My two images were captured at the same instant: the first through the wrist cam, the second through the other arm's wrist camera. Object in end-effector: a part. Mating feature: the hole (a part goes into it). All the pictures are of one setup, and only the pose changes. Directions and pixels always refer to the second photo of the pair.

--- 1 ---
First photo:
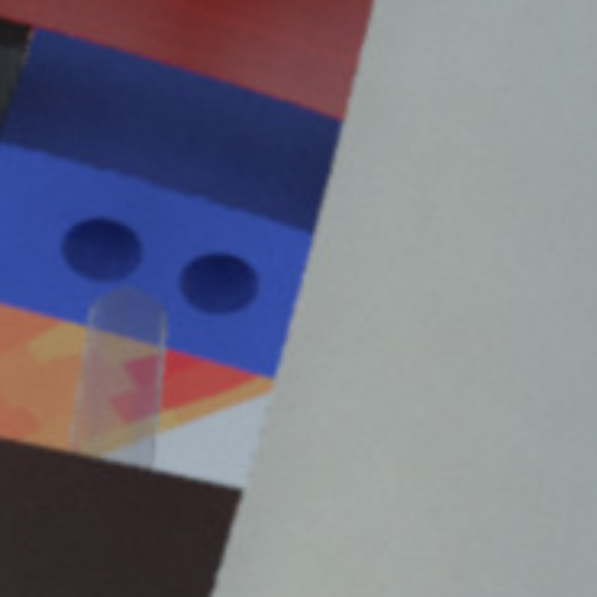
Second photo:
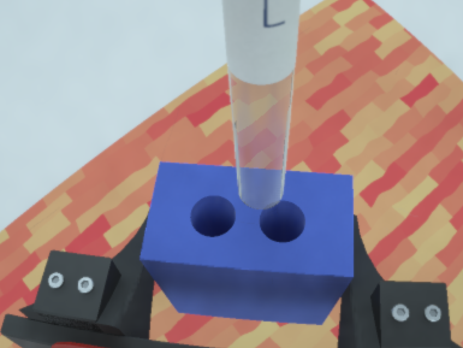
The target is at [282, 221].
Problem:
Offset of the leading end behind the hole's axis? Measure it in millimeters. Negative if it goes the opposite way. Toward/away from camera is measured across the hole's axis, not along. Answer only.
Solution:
4.4
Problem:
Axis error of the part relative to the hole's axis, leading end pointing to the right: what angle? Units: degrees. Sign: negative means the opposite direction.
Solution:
0.0
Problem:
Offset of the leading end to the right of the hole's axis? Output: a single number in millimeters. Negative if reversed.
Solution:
-5.8
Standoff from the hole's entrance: 7.7 mm

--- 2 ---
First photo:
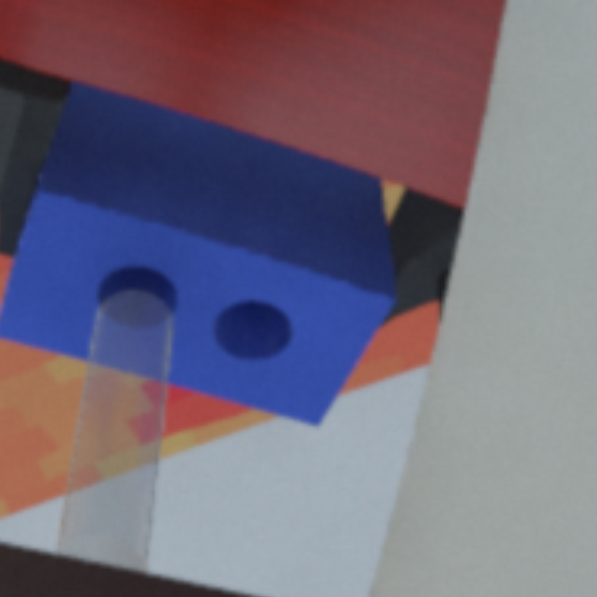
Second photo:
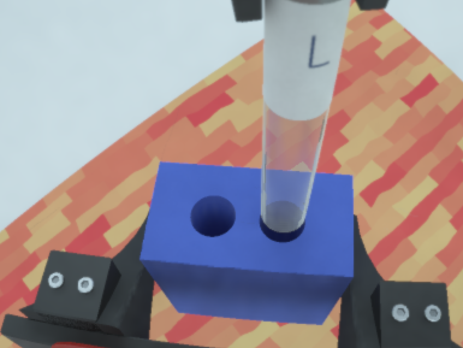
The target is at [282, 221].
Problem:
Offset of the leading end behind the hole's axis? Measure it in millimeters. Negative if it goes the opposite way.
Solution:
0.0
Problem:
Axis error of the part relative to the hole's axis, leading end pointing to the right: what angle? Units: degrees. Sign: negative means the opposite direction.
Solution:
-0.4
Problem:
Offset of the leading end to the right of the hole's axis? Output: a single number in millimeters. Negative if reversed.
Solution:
0.0
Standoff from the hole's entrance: 4.7 mm

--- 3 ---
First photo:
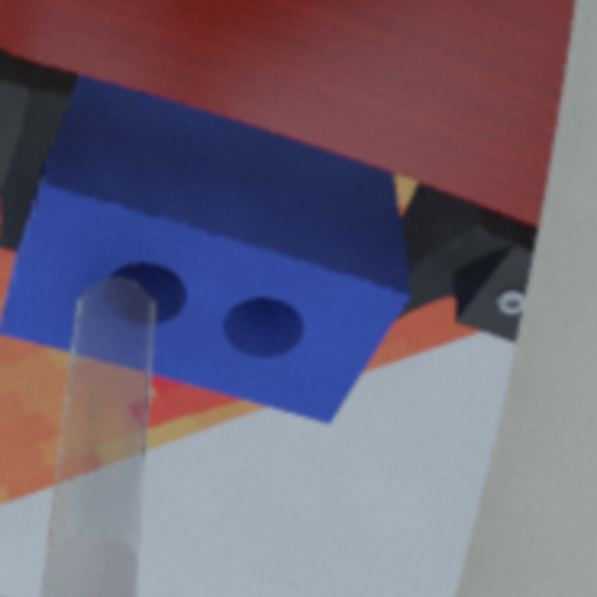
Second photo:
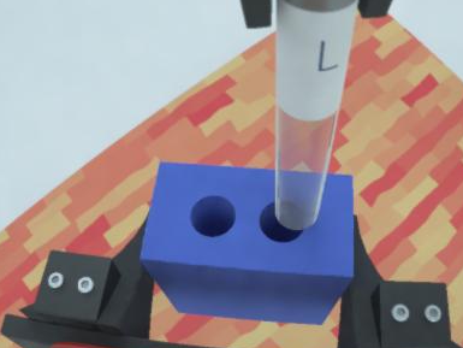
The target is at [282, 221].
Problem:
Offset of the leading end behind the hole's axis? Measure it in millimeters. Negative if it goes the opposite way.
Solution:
2.6
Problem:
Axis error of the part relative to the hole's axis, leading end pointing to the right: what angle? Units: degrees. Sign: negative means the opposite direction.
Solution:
1.4
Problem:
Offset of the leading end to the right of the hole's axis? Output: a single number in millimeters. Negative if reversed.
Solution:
3.3
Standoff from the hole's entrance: 1.3 mm

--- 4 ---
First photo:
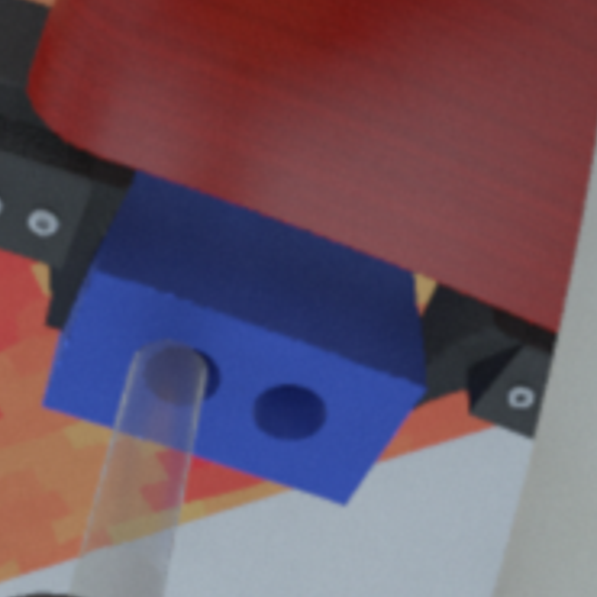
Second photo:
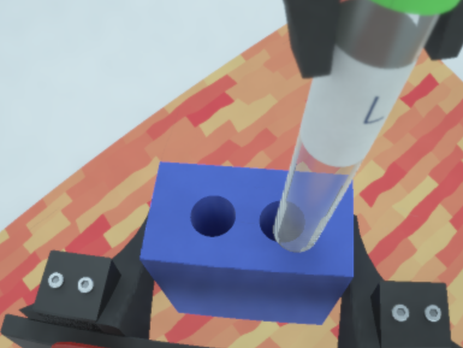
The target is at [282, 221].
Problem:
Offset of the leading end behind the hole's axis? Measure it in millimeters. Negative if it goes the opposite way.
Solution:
-4.4
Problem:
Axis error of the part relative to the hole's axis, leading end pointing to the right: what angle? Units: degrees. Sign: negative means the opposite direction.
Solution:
-4.3
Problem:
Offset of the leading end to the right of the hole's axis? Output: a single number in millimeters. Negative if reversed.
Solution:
3.7
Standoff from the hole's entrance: 4.8 mm

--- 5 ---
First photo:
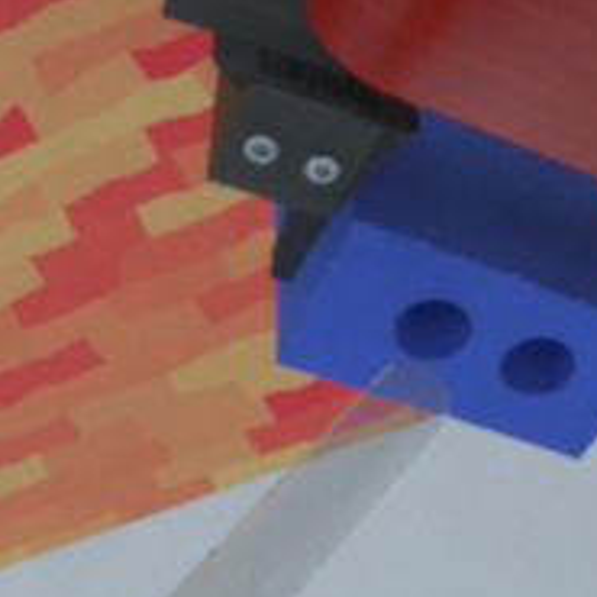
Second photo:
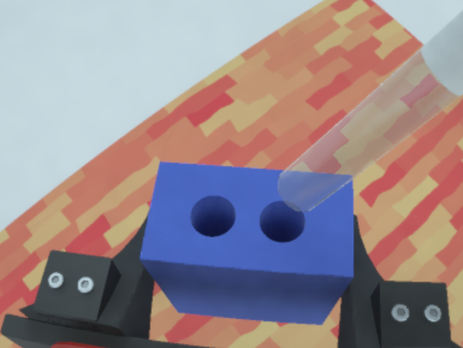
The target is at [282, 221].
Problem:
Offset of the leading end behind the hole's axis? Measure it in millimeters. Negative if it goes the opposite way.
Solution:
2.4
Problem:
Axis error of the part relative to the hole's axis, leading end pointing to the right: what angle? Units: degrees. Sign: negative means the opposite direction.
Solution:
-31.3
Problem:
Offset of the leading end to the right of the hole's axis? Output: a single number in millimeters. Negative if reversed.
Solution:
2.2
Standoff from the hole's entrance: 11.9 mm

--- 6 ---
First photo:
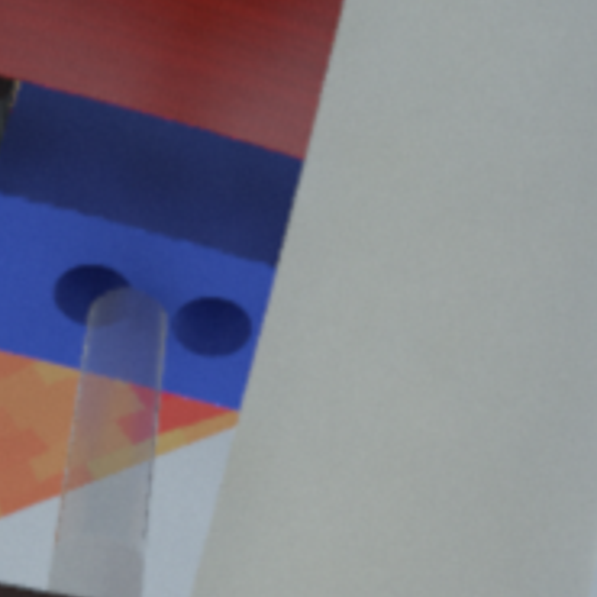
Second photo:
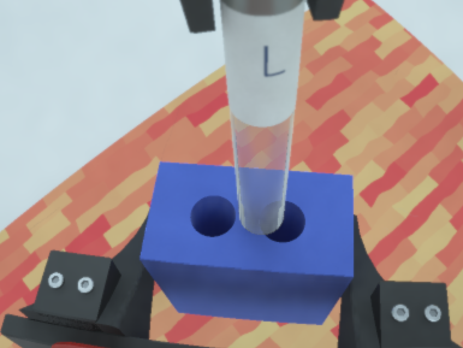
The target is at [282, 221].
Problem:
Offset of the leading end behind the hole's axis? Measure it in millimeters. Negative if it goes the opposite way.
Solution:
0.0
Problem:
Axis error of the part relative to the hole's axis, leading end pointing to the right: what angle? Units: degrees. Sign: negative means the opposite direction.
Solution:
0.0
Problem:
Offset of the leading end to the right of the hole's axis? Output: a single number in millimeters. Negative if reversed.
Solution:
-5.4
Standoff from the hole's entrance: 2.3 mm
